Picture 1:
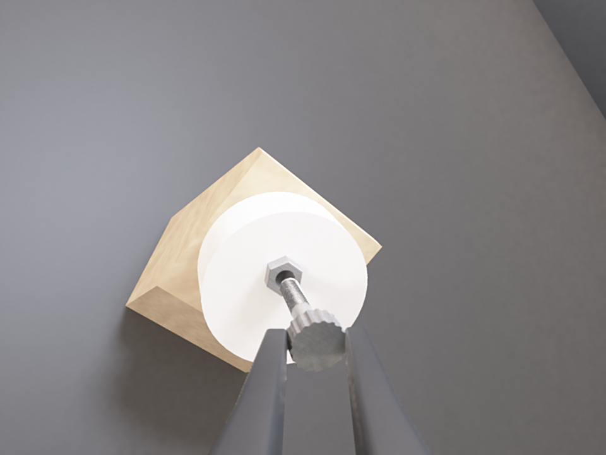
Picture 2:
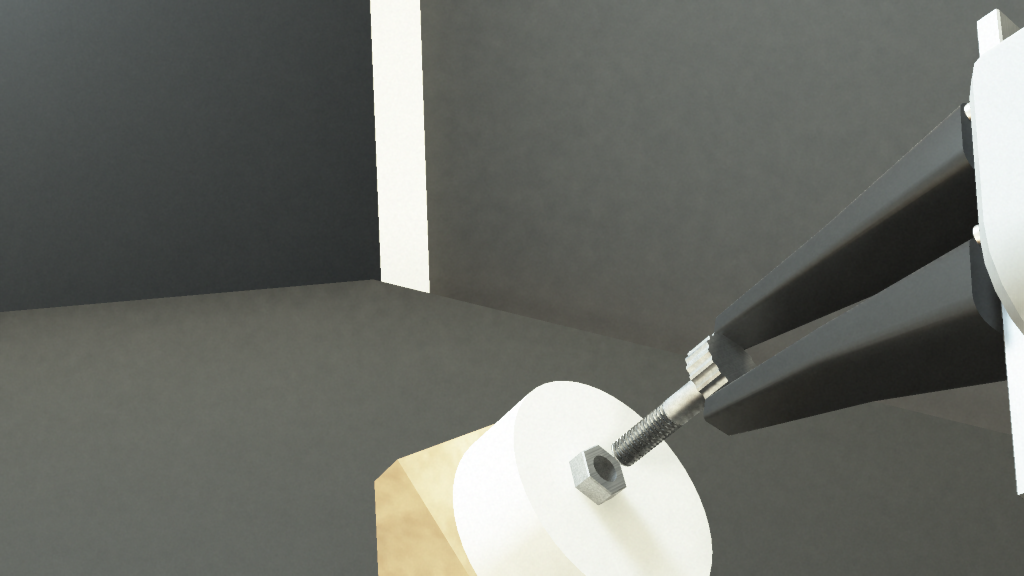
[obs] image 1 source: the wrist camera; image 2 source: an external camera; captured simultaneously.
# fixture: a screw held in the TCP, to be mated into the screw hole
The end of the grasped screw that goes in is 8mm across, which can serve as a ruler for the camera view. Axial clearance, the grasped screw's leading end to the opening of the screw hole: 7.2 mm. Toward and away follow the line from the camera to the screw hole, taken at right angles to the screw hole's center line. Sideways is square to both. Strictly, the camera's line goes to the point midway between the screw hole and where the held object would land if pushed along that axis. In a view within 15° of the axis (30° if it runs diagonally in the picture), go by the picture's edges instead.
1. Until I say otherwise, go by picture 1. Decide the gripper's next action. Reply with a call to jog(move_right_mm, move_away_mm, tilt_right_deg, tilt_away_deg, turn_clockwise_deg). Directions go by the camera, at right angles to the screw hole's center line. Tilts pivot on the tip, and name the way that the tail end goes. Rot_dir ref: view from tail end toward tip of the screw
jog(-0.1, 0.1, 0, 0, 0)
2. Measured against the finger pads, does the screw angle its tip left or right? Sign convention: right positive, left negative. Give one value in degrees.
-15
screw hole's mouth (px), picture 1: (285, 279)
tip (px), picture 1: (289, 286)
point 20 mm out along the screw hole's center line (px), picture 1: (296, 302)
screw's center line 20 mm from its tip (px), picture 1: (301, 310)
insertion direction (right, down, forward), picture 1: [-0.25, -0.33, 0.91]
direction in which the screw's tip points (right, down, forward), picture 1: [-0.25, -0.33, 0.91]
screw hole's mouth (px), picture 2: (605, 468)
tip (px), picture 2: (621, 454)
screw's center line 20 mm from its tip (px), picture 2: (671, 415)
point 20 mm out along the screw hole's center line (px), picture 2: (653, 430)
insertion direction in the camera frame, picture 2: [-0.60, 0.60, 0.53]
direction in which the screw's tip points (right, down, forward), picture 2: [-0.60, 0.60, 0.53]
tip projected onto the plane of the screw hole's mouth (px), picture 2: (604, 468)
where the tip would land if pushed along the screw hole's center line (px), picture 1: (285, 279)
